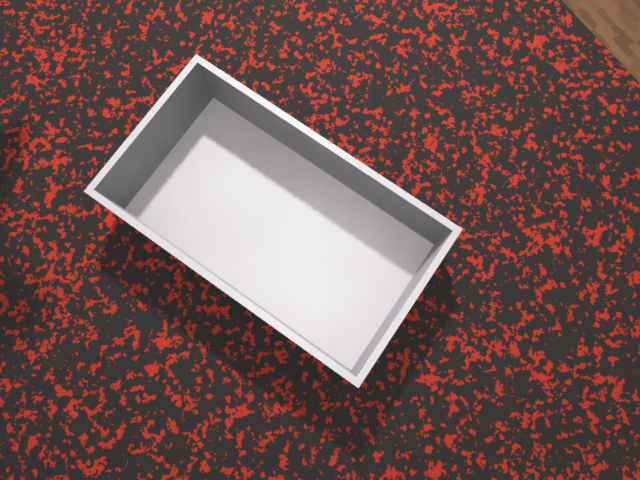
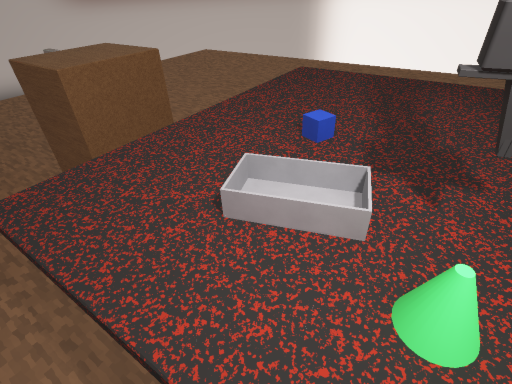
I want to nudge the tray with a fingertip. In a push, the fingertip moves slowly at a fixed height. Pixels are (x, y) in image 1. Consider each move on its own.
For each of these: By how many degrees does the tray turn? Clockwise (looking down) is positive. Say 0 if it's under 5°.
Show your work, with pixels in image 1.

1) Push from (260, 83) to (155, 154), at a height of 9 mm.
Center of mass: (276, 222)
Looking along the push, its line passes 88 mm right of the center of mass.
Pushing on the right turns it counterclockwise.
Answer: -31

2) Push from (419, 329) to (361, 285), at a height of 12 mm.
Center of mass: (276, 222)
The line of the push goes through the center of mass.
That leaves almost no lever to turn it.
Answer: 0

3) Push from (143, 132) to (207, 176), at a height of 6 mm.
Center of mass: (276, 222)
The line of the push goes through the center of mass.
That leaves almost no lever to turn it.
Answer: 0
